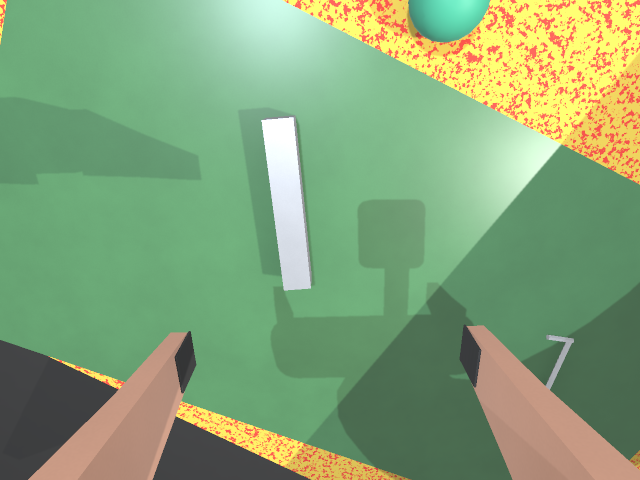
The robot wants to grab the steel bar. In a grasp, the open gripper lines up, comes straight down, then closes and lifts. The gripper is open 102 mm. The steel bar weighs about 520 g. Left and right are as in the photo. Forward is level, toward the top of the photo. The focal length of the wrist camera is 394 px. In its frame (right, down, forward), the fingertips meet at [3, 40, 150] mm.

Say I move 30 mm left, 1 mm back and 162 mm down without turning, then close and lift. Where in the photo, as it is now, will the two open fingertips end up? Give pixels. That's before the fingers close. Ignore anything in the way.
[218, 219] and [351, 216]

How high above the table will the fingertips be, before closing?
13 mm

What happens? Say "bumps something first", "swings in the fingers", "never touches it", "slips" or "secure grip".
secure grip
